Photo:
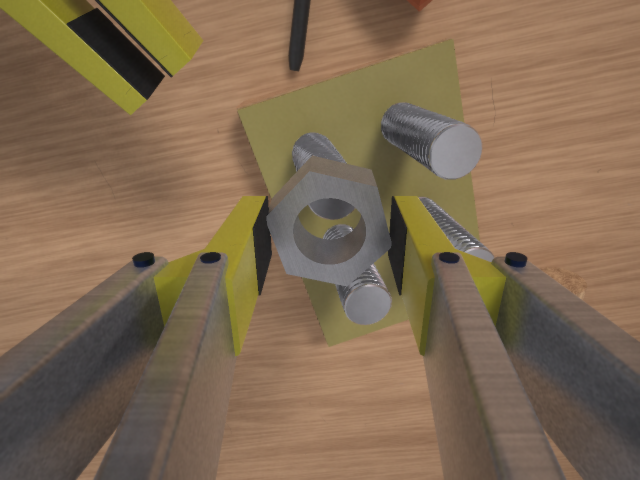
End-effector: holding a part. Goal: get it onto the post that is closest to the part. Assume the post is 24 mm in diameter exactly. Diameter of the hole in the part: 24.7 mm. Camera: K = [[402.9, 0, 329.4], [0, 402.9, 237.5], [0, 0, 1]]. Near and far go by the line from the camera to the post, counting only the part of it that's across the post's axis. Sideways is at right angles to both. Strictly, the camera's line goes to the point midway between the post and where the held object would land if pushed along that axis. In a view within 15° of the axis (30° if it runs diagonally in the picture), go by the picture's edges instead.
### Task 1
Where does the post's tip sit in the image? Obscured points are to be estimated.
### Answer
(334, 194)
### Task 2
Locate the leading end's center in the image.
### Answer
(329, 210)
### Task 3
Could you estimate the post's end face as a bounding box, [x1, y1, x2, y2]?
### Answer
[307, 168, 360, 218]
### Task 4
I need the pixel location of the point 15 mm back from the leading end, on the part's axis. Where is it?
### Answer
(329, 226)
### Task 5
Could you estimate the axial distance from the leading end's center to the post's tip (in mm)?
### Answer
11.5
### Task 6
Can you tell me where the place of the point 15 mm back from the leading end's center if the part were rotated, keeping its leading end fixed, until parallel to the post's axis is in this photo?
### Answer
(336, 225)
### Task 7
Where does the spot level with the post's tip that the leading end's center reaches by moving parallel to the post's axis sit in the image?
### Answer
(325, 200)
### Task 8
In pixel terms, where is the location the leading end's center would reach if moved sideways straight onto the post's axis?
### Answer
(339, 204)
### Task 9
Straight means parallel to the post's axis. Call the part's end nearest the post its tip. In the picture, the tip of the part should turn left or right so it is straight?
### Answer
left
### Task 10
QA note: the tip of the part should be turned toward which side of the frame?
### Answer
Left
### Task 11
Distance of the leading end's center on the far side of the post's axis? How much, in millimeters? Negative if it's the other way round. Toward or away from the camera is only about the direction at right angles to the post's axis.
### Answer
0.5
